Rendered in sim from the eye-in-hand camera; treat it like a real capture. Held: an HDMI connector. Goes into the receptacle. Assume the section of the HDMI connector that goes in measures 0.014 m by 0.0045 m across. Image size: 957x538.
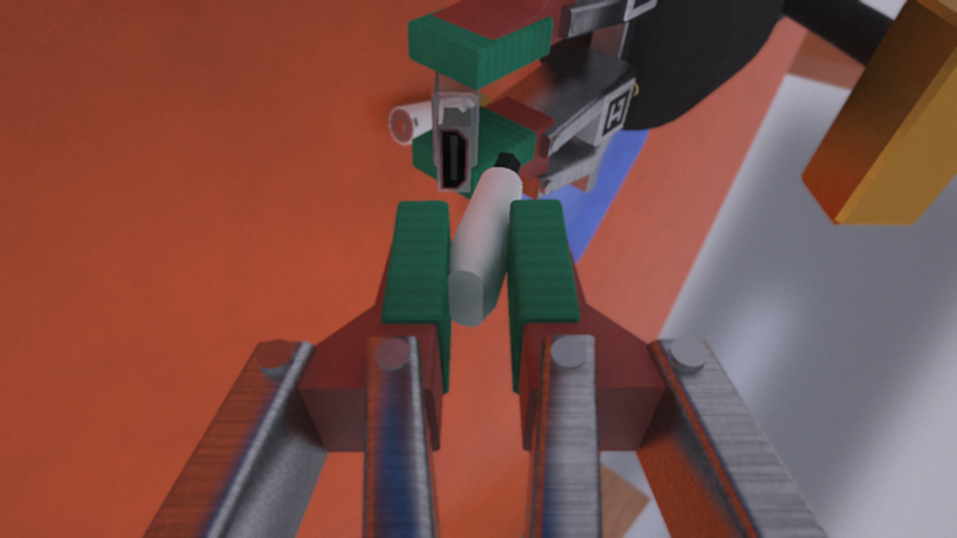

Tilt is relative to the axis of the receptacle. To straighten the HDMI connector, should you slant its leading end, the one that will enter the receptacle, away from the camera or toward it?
toward
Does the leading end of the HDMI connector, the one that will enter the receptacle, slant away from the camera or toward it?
away
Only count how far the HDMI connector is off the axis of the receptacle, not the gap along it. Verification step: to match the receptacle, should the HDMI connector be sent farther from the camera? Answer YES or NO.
NO
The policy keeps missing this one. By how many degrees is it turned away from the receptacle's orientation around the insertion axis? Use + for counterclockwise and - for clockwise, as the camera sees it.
2°
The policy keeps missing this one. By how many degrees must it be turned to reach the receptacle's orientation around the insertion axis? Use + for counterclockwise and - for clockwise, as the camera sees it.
-2°
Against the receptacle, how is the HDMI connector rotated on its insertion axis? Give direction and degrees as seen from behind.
Anticlockwise 2°
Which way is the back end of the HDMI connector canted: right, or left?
It's canted left.
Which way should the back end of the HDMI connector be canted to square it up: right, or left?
It should be canted right.
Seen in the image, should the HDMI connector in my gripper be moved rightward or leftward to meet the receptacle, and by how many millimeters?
Leftward, 11.8 mm
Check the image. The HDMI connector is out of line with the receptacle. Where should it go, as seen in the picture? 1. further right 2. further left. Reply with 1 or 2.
2
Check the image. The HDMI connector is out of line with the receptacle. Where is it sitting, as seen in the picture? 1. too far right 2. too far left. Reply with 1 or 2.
1
